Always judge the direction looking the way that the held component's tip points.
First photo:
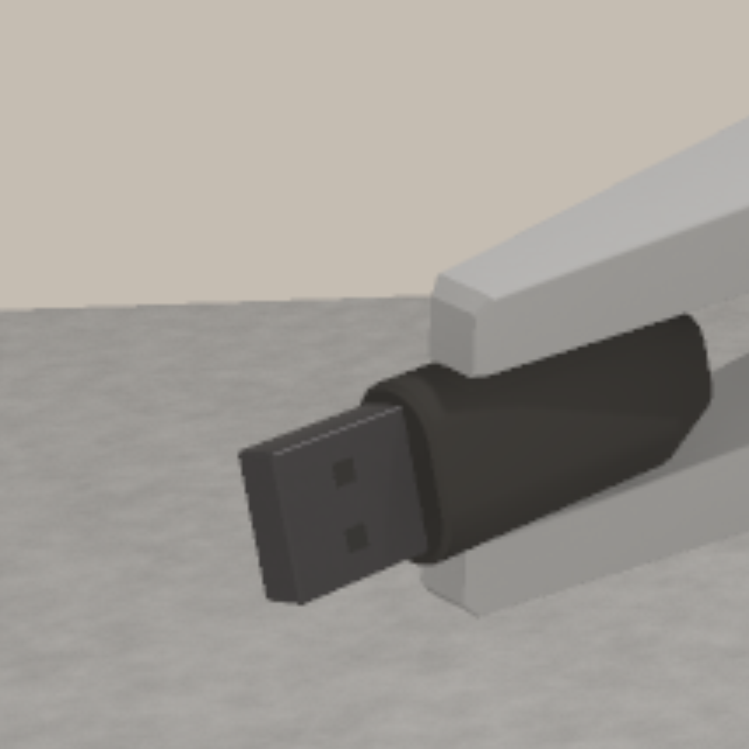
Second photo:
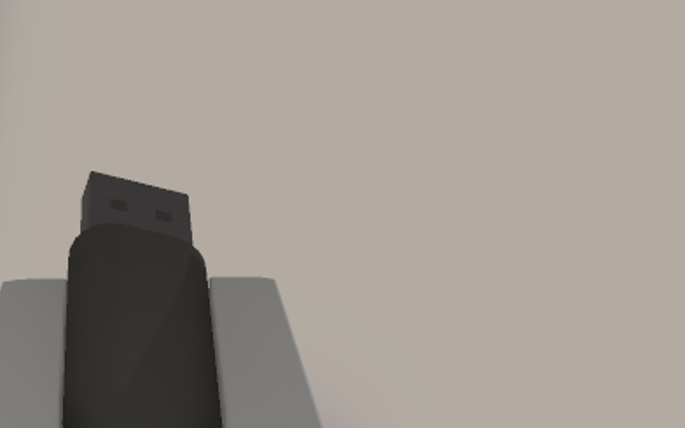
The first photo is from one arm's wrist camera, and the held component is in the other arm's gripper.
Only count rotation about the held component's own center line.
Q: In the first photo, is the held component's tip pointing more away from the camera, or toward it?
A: toward
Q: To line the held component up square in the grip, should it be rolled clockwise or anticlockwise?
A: anticlockwise
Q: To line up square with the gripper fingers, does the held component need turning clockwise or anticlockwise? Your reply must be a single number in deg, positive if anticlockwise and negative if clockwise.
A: +18
